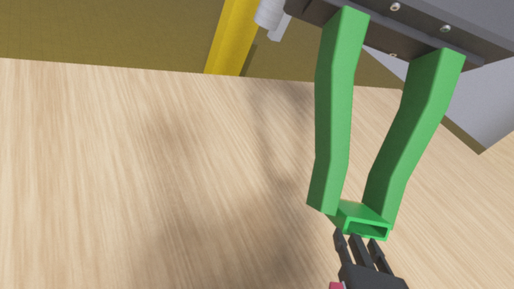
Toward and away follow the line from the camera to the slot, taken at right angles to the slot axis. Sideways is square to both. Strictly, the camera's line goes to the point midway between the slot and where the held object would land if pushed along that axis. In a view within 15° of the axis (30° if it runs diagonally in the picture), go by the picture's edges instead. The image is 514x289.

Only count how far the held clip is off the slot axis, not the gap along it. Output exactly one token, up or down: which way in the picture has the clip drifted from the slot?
down
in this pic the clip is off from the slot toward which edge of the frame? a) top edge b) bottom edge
b
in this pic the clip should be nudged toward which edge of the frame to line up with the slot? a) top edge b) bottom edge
a
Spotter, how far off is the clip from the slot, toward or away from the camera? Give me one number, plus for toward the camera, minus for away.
+7 mm
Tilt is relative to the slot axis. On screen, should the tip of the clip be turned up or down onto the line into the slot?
down
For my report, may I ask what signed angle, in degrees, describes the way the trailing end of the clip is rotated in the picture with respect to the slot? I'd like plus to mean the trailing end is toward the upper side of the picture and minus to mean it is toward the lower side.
-13°
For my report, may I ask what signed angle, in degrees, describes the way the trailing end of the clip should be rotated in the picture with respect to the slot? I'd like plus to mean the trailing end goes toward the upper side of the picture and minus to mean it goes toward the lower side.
+13°
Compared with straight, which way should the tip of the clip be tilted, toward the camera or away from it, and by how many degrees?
Toward the camera, 6°
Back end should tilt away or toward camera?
away
